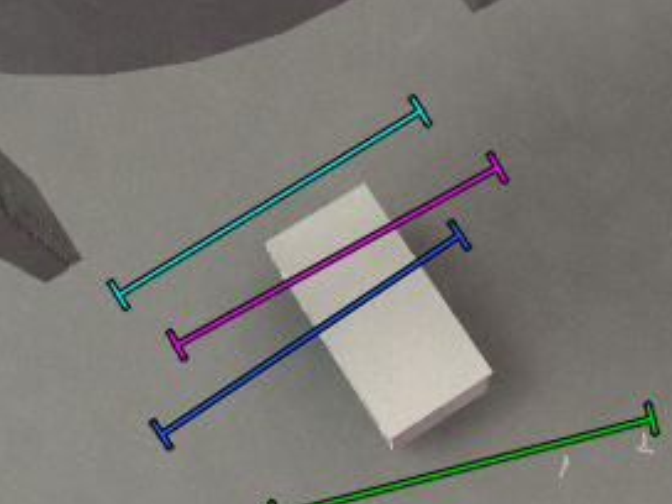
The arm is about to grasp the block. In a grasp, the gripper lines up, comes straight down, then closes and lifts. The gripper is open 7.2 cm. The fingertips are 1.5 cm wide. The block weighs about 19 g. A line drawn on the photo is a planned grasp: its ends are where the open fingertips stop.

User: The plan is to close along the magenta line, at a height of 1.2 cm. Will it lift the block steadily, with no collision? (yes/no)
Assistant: yes
